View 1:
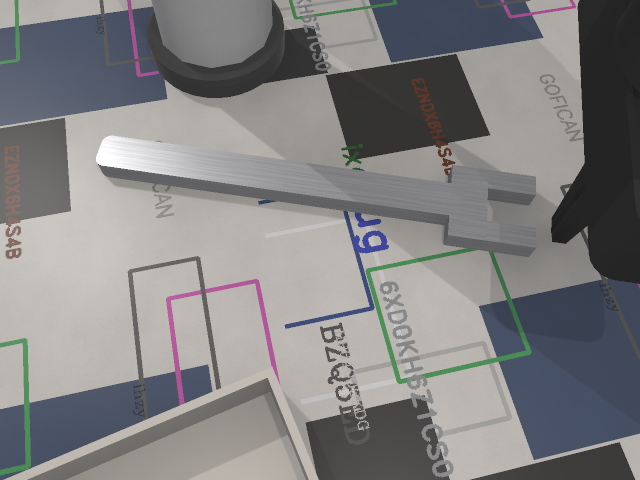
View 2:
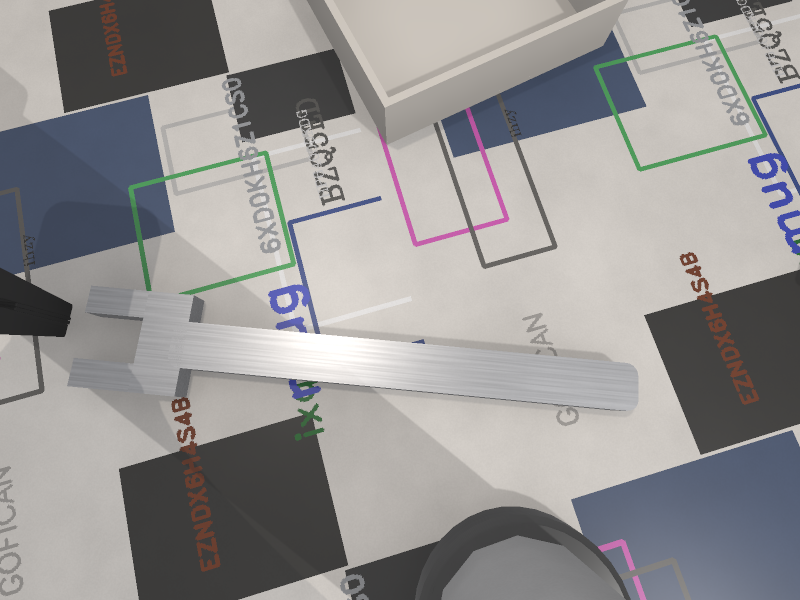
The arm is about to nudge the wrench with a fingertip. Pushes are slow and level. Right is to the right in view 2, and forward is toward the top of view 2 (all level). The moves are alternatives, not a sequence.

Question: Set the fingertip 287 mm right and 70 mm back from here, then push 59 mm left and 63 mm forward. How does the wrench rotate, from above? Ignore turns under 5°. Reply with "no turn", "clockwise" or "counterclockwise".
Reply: counterclockwise

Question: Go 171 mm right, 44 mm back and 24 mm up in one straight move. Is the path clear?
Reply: No.

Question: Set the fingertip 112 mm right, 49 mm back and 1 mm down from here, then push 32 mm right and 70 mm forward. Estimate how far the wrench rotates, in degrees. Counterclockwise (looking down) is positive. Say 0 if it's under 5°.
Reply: -19

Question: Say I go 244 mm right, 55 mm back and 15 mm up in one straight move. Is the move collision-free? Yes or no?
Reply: No

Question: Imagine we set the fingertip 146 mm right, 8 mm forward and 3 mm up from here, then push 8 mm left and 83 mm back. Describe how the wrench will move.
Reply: It slides, and turns clockwise by about 30° (seen from above).

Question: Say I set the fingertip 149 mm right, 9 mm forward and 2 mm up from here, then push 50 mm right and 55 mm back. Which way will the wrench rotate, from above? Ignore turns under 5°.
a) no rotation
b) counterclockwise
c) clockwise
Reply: c

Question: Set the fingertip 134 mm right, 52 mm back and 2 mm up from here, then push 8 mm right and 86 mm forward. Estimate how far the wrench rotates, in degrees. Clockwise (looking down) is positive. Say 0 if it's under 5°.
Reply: -23

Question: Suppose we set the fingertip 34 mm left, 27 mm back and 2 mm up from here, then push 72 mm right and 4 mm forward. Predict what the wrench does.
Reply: It slides along with almost no turn.
